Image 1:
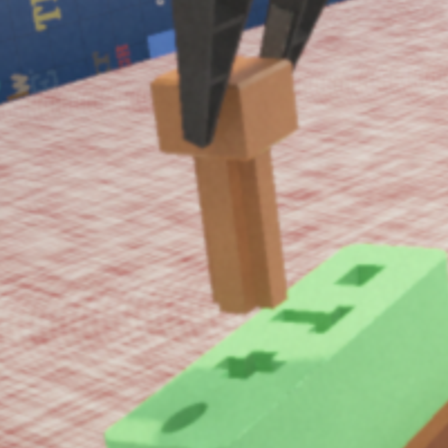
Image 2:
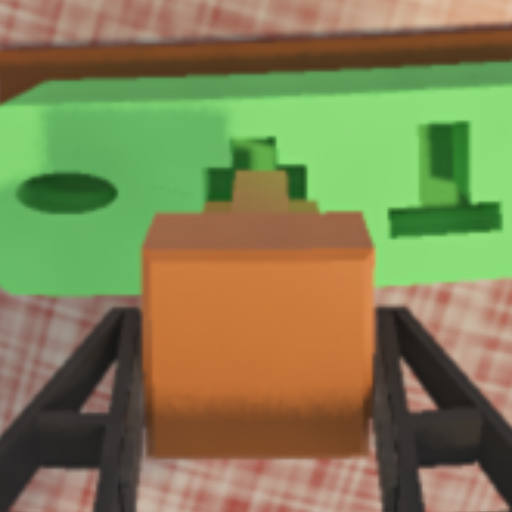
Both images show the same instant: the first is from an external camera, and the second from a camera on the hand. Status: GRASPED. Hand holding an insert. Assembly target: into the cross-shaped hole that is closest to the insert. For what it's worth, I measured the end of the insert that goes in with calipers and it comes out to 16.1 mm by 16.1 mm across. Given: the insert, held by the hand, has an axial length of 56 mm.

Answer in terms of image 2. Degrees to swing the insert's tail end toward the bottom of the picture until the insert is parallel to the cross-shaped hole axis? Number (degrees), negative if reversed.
-1.4
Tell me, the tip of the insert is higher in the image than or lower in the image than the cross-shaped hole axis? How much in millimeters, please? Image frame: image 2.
2.2 mm lower
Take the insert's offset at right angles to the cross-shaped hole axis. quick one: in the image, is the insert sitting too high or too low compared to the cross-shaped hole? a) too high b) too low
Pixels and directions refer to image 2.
b
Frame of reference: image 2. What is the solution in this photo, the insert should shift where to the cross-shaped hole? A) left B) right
A
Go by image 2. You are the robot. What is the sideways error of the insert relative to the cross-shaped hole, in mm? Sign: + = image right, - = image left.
+1.0 mm
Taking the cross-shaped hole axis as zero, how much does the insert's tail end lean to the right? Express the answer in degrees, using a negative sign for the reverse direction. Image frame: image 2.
-0.1
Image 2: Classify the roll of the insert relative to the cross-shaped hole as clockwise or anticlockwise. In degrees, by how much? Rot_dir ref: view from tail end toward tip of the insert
1.8° clockwise
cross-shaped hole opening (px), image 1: (249, 364)
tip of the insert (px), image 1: (250, 301)
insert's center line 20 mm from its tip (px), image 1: (240, 220)
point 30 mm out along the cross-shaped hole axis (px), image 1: (231, 246)
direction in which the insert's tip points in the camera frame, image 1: [0.03, 0.91, 0.42]
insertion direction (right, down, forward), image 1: [0.05, 0.91, 0.41]
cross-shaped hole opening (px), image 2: (255, 188)
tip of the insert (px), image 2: (261, 224)
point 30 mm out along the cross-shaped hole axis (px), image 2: (253, 231)
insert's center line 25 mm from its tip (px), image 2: (260, 273)
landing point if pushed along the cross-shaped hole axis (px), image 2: (261, 202)
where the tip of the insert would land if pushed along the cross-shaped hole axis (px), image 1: (260, 363)
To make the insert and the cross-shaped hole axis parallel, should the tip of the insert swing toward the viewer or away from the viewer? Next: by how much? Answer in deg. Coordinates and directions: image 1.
0.9° toward
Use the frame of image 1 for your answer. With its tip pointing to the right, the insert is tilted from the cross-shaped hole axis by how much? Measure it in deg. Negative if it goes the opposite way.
-1.1
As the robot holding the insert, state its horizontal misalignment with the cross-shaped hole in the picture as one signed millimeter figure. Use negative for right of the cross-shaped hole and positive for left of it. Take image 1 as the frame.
-2.4 mm
